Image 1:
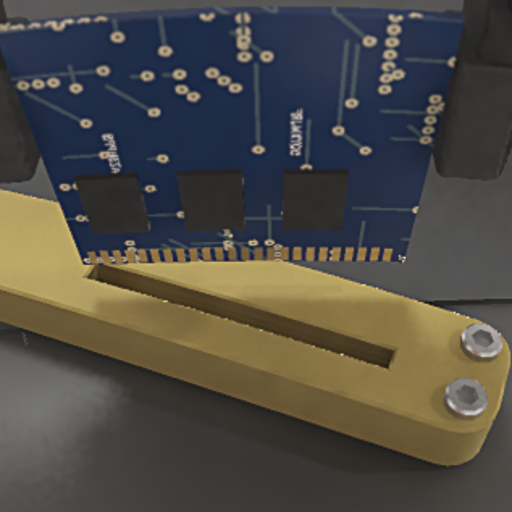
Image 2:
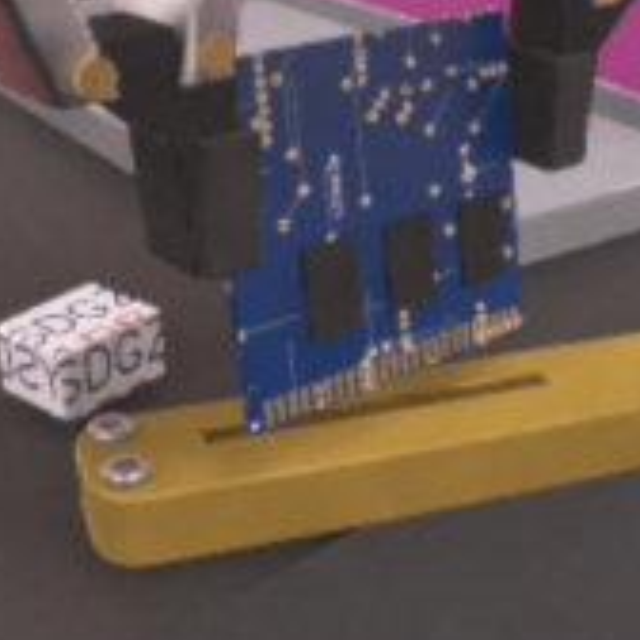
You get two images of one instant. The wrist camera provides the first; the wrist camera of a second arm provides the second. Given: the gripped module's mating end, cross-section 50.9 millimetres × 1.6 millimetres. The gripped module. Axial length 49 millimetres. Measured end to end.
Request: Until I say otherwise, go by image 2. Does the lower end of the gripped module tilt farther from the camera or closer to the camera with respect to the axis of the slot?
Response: closer
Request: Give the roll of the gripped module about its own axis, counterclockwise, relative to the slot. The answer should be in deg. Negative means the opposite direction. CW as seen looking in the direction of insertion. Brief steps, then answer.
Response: Across its lower end, its midline runs from [253, 433] to [516, 328]
Matched to the slot, that would run from [225, 413] to [552, 343]
So it's rolled about 21° counterclockwise
=> +21
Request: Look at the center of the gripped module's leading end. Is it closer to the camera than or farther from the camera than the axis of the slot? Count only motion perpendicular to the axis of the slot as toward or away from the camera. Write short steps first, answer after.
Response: Image 2: lower end at [395, 376], slot at [380, 404]
Image 1: lower end at [242, 257], slot at [233, 309]
Let g be the gap along the axis, d the offset away from image 2's camera, and s the offset to the right in image 2
s ≈ 2.0 mm
In image 2 it looks 4.0 mm out along the axis: 0.87 g + 0.5 d = 4.0
In image 1 it looks 8.1 mm out along the axis: 0.63 g - 0.53 d + 0.56 s = 8.1
Solving: g = 7.2 mm, d = -4.6 mm
=> closer
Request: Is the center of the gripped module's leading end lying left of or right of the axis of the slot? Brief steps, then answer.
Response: Lower end at [395, 376], slot at [380, 404]
Gap along the axis ≈ 7.2 mm
Pushed straight in, it lands at [394, 420]
Its miss has a component of 13.8 px right
Scale that way ≈ 6.89 px/mm
Offset = 13.8 / 6.89 = 2.0 mm
=> right
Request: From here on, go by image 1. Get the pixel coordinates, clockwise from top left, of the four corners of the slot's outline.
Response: [96, 260], [395, 349], [388, 367], [85, 276]
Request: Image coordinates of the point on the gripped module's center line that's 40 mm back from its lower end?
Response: [229, 69]
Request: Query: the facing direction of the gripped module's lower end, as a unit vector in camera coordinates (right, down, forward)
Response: [0.01, 0.35, 0.94]
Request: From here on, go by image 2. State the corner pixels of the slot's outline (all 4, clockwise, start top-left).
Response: [201, 427], [537, 371], [548, 382], [207, 441]
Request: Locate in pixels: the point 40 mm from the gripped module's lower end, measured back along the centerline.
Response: [370, 97]
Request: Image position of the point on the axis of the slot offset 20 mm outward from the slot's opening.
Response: [382, 281]
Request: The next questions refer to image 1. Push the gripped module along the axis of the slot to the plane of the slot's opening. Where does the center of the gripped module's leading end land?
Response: [243, 287]
